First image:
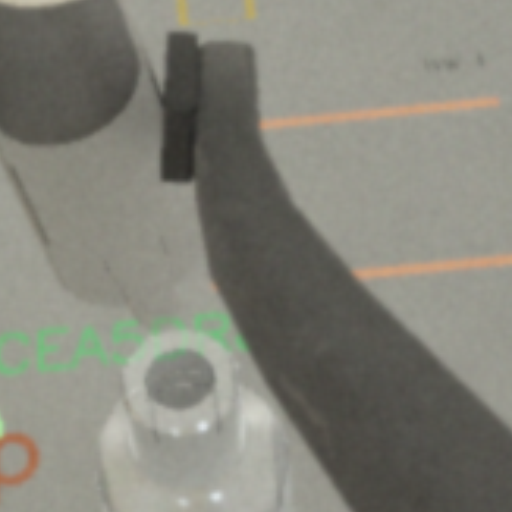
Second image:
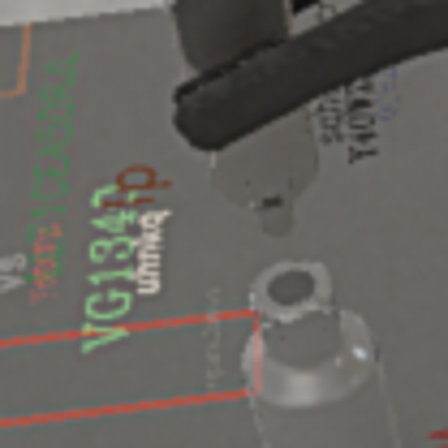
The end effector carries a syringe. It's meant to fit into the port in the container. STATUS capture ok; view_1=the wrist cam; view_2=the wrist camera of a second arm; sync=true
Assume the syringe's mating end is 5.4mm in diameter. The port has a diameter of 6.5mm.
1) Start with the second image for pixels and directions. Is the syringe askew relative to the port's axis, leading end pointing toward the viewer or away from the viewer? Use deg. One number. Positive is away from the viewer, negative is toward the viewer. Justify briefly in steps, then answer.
If it were straight, the syringe would be seen about 48° from end-on
It's seen about 40° from end-on
Its upper end leans 48 - 40 = 8° toward the viewer, so its leading end points away from the viewer
Final answer: 8
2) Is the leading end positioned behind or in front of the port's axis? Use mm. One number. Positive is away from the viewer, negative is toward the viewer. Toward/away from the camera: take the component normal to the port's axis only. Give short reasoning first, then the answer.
The second image: leading end at (277, 224), port at (291, 287)
The first image: leading end at (157, 307), port at (179, 378)
Let g be the gap along the axis, d the offset away from the second image's camera, and s the offset to the right in the second image
s ≈ 0.4 mm
In the second image it looks 8.0 mm out along the axis: 0.72 g + 0.69 d = 8.0
In the first image it looks -1.1 mm across the axis (right is positive): 0.99 d + 0.11 s = -1.1
Solving: g = 12.2 mm, d = -1.2 mm
Final answer: -1.2
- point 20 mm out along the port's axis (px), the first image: (160, 248)
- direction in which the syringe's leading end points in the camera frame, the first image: [0.24, 0.68, 0.69]
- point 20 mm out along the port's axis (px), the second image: (261, 174)
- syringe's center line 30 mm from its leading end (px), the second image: (240, 59)
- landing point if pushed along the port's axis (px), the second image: (295, 292)
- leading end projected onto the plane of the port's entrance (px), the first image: (169, 384)
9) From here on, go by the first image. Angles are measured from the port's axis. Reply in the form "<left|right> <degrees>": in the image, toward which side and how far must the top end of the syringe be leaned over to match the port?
right 8
